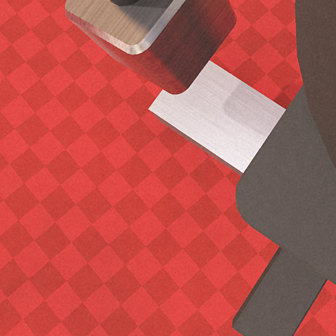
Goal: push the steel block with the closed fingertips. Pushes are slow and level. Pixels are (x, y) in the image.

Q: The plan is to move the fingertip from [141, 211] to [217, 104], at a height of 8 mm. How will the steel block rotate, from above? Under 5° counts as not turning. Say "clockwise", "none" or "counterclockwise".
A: clockwise
